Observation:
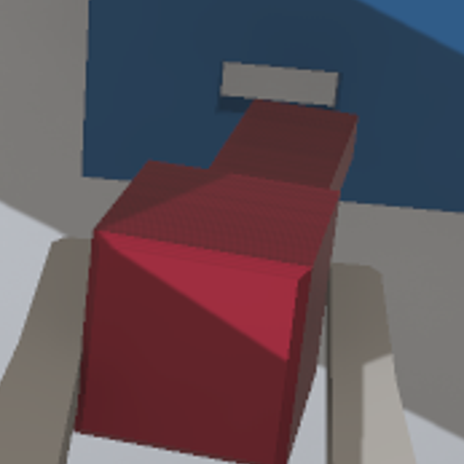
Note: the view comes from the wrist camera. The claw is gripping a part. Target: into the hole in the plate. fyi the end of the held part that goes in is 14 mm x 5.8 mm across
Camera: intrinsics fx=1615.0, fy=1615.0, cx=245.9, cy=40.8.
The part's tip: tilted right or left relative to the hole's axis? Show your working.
Tip at [304, 126]
50 mm back along its center line: [239, 254]
If it were straight, that would be at [299, 373]
The difference has a component of 63.9 px left
At about 9.55 px/mm, that's 63.9 / 9.55 = 6.7 mm
Its rear end leans asin(6.7 / 50) = 8° that way, so its tip points right
So: Right

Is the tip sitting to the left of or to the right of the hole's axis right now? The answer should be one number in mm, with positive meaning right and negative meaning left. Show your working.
Tip at [304, 126], hole at [279, 93]
Gap along the axis ≈ 7.6 mm
Pushed straight in, it lands at [304, 97]
Its miss has a component of 25.8 px right
Scale that way ≈ 7.29 px/mm
Offset = 25.8 / 7.29 = 3.5 mm
So: 3.5

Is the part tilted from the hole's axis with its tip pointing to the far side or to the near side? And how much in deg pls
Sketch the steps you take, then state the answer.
If it were straight, the part would be seen about 32° from end-on
It's seen about 17° from end-on
Its rear end leans 32 - 17 = 15° to the near side, so its tip points to the far side
So: Far side, 15°
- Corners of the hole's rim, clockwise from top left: [223, 63], [340, 74], [333, 123], [219, 112]
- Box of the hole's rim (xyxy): [219, 63, 340, 123]
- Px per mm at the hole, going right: 7.3
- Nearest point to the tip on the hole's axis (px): [277, 122]
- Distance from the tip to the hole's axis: 3.6 mm
